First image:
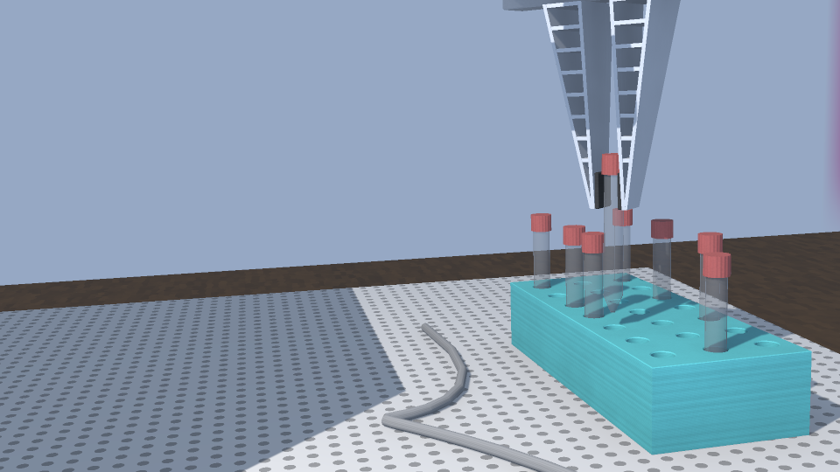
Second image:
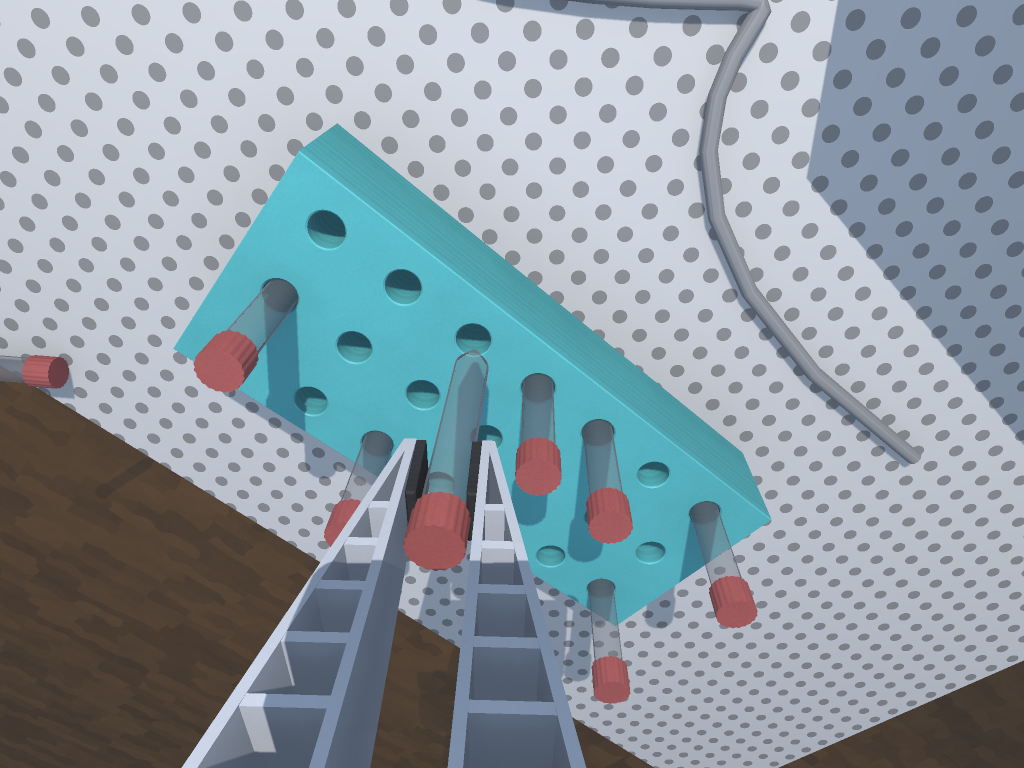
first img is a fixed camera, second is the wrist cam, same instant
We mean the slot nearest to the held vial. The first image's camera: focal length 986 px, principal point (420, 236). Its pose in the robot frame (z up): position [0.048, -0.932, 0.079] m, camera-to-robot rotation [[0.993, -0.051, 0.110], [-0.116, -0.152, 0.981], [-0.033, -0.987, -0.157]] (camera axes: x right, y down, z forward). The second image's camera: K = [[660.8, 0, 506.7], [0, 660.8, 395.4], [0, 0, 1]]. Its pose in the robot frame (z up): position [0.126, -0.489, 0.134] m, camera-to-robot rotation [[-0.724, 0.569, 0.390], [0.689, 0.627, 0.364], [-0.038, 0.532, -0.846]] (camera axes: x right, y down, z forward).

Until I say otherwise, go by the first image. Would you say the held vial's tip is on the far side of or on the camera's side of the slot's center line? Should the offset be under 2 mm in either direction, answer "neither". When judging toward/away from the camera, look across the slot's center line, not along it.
neither
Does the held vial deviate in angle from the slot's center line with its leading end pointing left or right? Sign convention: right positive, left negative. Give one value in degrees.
-1
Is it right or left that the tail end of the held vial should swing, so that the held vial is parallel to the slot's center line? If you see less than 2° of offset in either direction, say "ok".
ok
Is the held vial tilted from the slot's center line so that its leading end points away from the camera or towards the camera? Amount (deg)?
1° away
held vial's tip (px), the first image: (612, 311)
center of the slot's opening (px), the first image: (614, 327)
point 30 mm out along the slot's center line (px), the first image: (614, 272)
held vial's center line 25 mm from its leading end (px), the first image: (613, 266)
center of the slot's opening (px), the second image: (473, 340)
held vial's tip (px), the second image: (474, 352)
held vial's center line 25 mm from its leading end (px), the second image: (465, 394)
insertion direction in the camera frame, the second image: [0.04, -0.53, 0.85]
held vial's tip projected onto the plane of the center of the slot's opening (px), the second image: (476, 340)
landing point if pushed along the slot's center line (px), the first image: (612, 327)
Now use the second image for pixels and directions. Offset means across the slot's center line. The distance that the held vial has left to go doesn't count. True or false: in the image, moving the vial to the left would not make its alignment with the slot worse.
True
